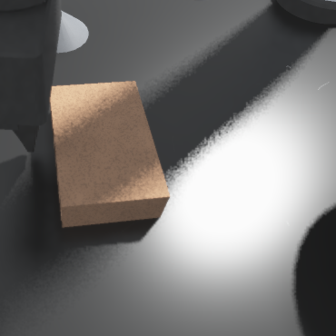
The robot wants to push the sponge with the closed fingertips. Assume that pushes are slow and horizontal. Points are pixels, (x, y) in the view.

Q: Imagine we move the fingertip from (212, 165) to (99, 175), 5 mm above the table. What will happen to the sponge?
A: It slides, and turns clockwise by about 25° (seen from above).
